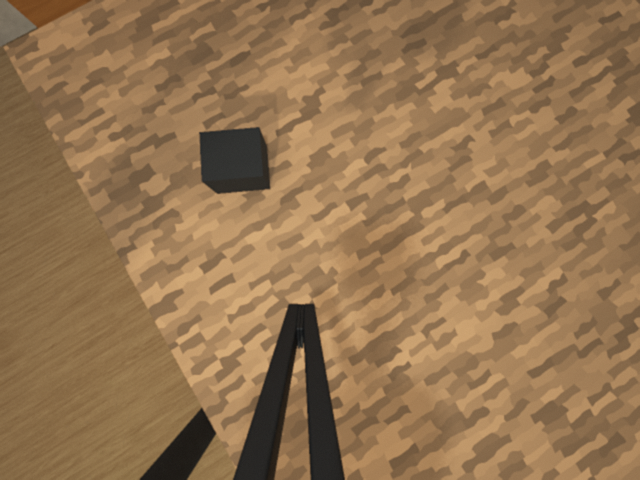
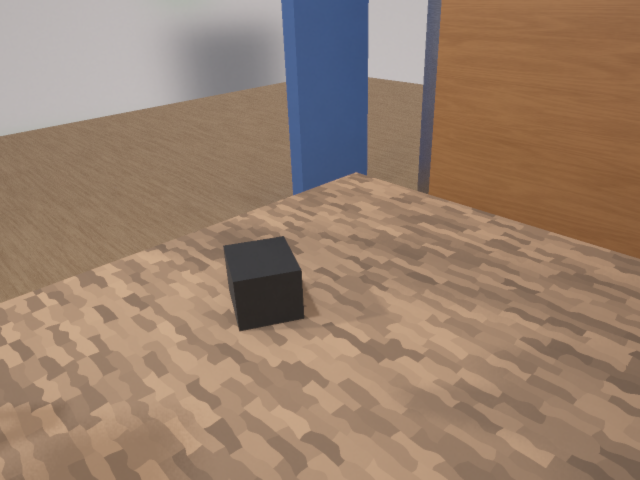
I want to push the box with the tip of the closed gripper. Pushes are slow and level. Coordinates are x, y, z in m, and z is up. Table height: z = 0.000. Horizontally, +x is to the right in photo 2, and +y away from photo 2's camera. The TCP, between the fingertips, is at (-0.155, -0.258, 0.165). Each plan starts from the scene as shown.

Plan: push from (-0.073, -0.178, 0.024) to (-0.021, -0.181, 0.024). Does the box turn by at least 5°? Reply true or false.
true

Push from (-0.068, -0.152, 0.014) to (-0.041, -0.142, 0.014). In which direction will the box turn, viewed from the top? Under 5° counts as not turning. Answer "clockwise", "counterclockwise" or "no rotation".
clockwise

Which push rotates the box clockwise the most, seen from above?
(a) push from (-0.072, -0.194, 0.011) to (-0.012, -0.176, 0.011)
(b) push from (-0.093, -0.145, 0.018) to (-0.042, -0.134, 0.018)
(b)

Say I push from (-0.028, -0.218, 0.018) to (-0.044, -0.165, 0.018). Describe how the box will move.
It slides, and turns clockwise by about 25° (seen from above).

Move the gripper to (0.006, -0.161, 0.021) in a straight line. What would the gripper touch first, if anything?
The box

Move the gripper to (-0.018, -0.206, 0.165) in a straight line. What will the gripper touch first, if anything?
Nothing

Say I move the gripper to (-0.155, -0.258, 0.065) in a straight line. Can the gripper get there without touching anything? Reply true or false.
true
